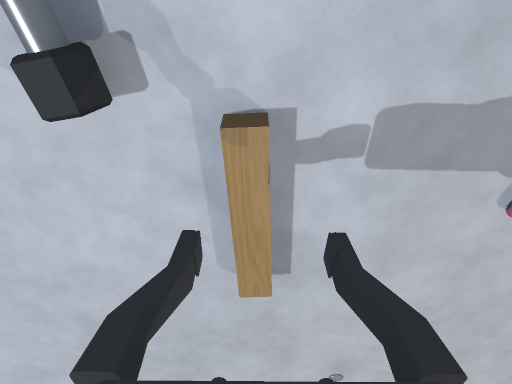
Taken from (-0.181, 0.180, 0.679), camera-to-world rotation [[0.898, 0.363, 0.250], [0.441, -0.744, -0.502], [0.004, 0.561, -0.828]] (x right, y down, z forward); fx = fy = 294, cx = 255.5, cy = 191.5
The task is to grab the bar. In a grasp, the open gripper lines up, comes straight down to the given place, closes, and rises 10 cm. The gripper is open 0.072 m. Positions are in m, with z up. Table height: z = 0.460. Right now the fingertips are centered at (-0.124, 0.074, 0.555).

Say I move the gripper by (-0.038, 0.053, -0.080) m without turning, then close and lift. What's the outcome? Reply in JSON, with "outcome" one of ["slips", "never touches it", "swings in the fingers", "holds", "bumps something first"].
{"outcome": "never touches it"}

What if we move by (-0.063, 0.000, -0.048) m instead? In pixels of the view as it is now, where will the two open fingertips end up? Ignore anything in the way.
(122, 161) and (231, 163)

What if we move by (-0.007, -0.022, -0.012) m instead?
(181, 249) and (293, 250)
